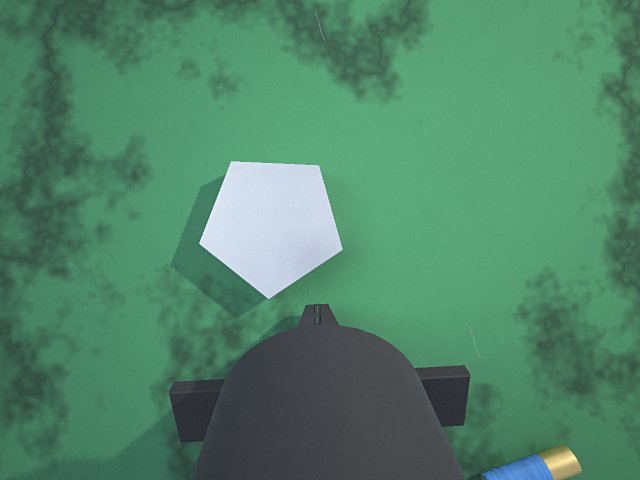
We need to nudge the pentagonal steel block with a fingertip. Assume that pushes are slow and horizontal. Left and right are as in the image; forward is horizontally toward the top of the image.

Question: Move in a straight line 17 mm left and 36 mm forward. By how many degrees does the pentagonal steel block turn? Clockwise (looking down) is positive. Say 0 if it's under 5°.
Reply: 0

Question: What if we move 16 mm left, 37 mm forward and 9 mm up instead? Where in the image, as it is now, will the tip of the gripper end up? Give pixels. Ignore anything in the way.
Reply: [287, 245]

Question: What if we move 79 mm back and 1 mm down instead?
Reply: [317, 453]
